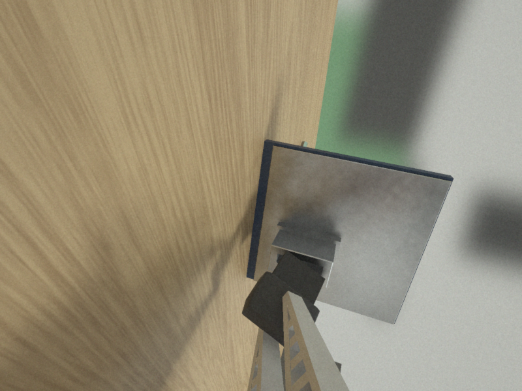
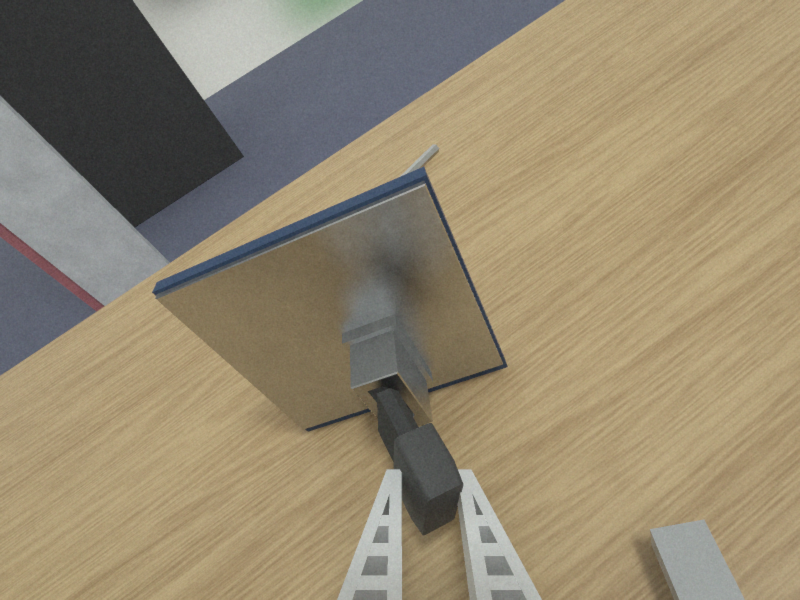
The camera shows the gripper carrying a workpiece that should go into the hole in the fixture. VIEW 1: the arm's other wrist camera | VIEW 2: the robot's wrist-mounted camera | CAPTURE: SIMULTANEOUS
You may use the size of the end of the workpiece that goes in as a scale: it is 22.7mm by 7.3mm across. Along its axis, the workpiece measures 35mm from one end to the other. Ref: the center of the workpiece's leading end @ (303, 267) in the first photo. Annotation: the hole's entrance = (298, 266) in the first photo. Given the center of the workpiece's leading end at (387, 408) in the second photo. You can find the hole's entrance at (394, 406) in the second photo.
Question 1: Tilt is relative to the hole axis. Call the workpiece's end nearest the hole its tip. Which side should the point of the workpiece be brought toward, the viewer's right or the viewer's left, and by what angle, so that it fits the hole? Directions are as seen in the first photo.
The viewer's left, 9°
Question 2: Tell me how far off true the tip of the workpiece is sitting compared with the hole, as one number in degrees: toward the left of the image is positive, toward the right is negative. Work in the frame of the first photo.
-9°
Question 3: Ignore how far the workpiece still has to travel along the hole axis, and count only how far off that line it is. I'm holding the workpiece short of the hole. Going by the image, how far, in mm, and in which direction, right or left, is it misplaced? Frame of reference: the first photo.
2 mm, right
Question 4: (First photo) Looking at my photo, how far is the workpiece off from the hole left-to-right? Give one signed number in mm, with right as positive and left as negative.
+2 mm
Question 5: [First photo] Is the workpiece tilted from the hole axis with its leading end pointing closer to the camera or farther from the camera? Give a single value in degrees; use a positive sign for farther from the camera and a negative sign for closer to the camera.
-19
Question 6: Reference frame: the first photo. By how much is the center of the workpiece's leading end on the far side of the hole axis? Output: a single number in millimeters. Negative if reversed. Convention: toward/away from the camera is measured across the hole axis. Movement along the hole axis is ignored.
-2
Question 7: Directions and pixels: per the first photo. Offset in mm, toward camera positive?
2 mm
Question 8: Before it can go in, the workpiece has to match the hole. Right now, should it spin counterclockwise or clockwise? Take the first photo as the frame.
counterclockwise
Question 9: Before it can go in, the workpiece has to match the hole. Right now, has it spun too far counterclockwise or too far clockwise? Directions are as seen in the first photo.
clockwise
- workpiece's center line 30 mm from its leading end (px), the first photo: (275, 318)
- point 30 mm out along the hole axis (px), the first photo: (285, 307)
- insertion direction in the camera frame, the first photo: [0.30, -0.34, 0.89]
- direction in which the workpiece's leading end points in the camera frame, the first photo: [0.49, -0.56, 0.67]
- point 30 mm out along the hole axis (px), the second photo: (402, 497)
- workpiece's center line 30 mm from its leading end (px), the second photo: (432, 493)
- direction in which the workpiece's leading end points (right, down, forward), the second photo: [-0.44, -0.64, 0.64]
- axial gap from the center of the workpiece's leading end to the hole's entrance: 2 mm
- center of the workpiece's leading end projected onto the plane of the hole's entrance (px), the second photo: (387, 404)
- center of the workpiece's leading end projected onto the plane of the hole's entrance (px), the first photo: (303, 265)
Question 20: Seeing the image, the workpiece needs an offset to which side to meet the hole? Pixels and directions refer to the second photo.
The right
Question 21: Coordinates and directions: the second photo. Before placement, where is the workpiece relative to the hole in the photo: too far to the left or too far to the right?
It's too far to the left.
